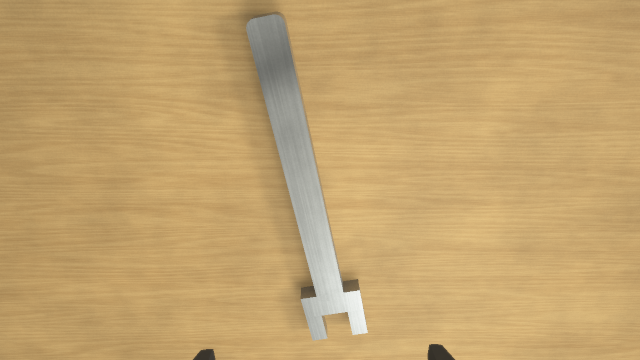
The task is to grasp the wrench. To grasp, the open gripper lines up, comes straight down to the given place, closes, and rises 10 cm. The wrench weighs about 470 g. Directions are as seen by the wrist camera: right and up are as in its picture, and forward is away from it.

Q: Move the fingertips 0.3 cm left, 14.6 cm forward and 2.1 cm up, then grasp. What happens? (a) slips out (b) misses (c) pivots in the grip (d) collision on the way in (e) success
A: e

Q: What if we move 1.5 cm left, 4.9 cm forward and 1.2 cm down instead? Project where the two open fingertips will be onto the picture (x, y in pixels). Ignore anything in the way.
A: (209, 333) and (361, 329)

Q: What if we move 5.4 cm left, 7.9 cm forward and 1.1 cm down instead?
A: (146, 308) and (276, 305)
